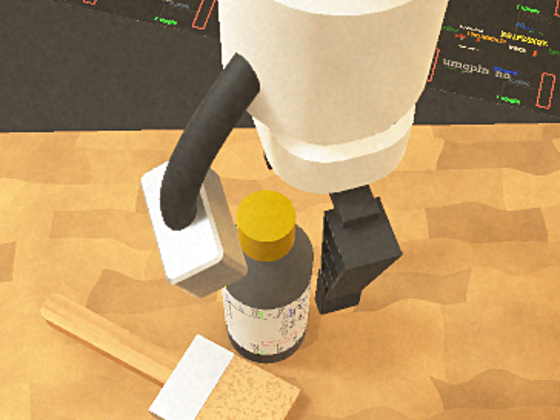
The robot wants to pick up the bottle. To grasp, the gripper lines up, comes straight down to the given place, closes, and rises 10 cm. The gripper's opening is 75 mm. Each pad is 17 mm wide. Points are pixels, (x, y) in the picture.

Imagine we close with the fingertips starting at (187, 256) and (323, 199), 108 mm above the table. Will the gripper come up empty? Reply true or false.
false
